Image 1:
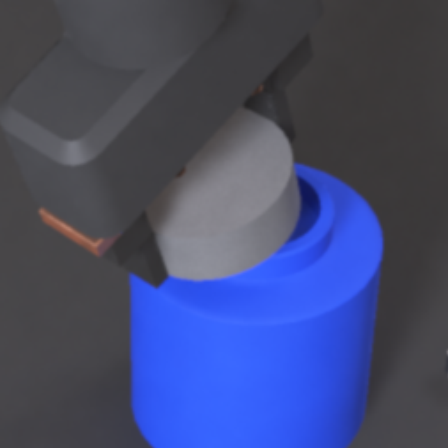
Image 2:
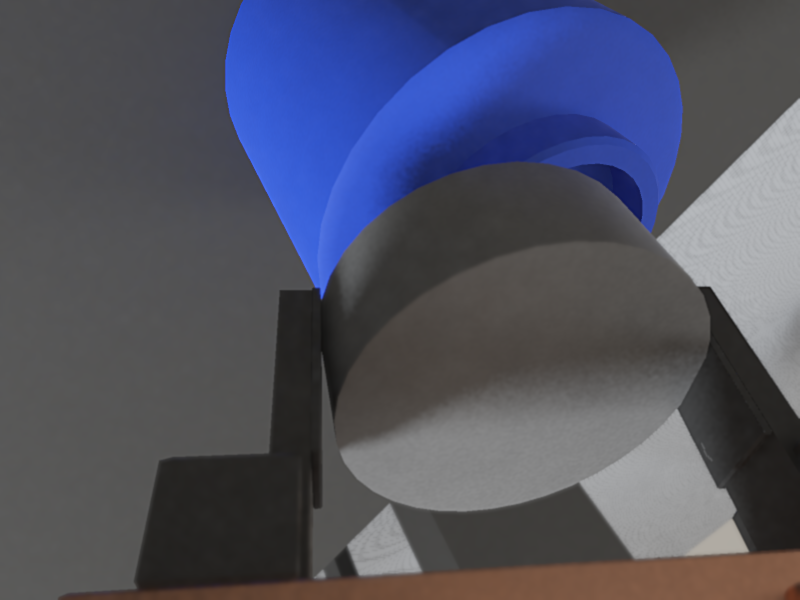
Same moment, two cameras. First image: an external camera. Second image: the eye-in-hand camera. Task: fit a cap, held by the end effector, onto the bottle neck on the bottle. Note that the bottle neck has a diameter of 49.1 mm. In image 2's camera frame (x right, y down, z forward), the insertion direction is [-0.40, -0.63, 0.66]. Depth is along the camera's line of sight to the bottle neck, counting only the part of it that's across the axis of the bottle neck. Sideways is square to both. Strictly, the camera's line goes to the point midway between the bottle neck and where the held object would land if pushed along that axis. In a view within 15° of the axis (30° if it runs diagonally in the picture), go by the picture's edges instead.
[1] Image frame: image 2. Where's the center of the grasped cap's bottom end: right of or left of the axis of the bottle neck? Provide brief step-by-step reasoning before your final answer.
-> Leading end at (483, 310), bottle neck at (550, 261)
Gap along the axis ≈ 8.3 mm
Pushed straight on, it lands at (459, 279)
Its miss has a component of 80.8 px left
Scale that way ≈ 5.69 px/mm
Offset = 80.8 / 5.69 = 14.2 mm
Final answer: Left
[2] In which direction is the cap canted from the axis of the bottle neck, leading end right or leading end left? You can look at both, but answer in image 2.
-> Right
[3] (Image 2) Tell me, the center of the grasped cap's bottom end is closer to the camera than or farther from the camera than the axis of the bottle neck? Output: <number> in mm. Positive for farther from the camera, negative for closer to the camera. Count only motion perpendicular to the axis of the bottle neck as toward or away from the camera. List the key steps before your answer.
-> Image 2: leading end at (483, 310), bottle neck at (550, 261)
Image 1: leading end at (213, 213), bottle neck at (257, 206)
Let g be the gap along the axis, d the offset away from image 2's camera, and s the offset to the right in image 2
s ≈ -14.2 mm
In image 2 it looks -1.5 mm out along the axis: 0.82 g + 0.58 d + 0.04 s = -1.5
In image 1 it looks -13.3 mm across the axis (right is positive): 1.0 d = -13.3
Solving: g = 8.3 mm, d = -13.3 mm
Final answer: -13.3
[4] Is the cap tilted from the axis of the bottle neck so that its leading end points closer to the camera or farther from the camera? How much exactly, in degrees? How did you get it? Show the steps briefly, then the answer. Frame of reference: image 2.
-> Leading end at (483, 310)
10 mm back along its center line: (503, 353)
If it were straight, that would be at (515, 352)
The difference has a component of 6.1 px closer to the camera
At about 3.53 px/mm, that's 6.1 / 3.53 = 1.7 mm
Its rear end leans asin(1.7 / 10) = 10° that way, so its leading end points farther from the camera
Final answer: 10° farther
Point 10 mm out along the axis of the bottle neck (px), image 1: (258, 181)
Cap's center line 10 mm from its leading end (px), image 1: (208, 191)
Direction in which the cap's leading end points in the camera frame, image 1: [0.24, 0.54, 0.81]
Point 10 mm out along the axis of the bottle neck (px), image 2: (583, 295)
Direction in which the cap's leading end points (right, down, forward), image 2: [-0.20, -0.63, 0.75]
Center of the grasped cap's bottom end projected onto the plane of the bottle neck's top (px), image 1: (213, 234)
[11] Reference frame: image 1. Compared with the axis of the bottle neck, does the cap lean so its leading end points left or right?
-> Right
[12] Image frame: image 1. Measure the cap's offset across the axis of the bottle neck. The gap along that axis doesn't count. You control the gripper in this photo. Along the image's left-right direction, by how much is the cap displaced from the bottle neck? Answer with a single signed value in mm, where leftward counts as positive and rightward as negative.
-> +13.5 mm
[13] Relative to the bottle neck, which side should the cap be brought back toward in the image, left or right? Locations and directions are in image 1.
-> Right
